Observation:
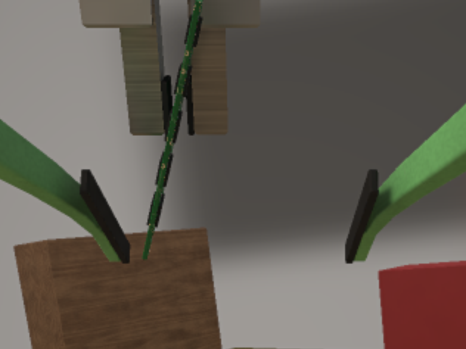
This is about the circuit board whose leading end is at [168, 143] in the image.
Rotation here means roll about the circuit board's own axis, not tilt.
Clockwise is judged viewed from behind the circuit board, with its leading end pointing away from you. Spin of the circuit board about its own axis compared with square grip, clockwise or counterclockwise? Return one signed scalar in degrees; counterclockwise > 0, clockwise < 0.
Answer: 16.2
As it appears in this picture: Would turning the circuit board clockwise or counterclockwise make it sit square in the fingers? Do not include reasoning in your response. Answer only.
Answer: Counterclockwise
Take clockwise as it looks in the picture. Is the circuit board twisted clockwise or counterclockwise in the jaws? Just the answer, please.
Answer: Clockwise
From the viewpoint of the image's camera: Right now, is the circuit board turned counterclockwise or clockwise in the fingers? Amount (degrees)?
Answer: Clockwise, 16.2 degrees
